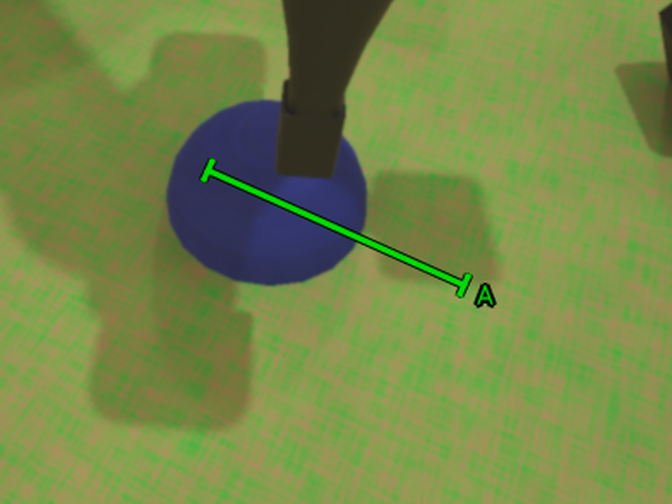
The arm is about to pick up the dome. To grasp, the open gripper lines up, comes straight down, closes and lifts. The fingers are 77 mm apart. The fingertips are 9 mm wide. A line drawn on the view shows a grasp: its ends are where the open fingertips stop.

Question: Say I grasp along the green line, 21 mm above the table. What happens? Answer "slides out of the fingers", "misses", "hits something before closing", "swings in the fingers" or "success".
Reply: hits something before closing
